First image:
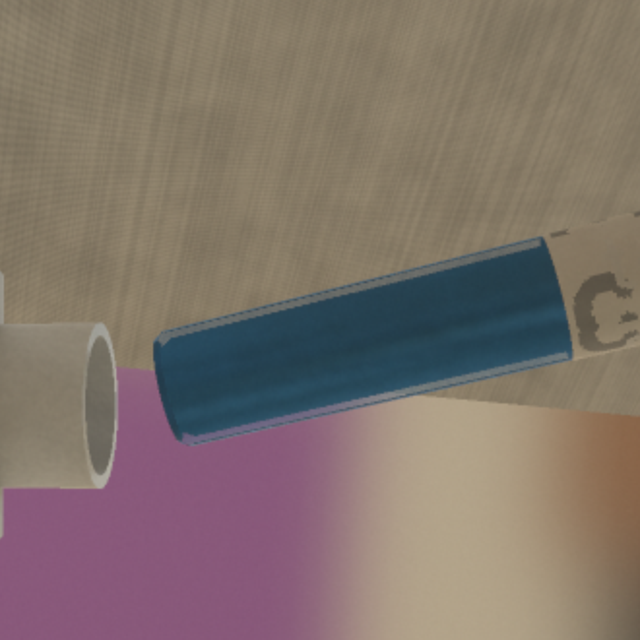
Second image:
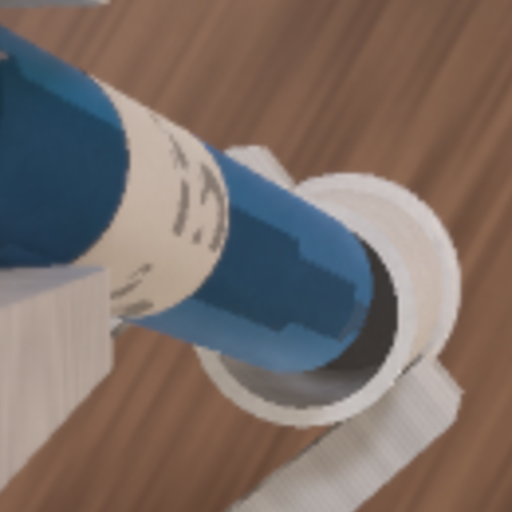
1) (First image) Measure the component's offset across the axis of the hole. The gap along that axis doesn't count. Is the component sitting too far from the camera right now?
Yes
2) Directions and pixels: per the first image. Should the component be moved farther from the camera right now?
No
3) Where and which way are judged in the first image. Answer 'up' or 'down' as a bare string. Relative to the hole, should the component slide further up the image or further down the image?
down
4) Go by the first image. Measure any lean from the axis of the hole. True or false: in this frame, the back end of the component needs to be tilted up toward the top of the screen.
False
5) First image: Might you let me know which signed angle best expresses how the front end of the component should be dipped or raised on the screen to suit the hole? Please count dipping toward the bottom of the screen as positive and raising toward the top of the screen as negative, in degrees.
-13°
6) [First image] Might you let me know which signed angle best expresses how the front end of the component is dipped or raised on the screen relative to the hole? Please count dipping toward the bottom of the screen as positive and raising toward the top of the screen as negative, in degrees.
+13°
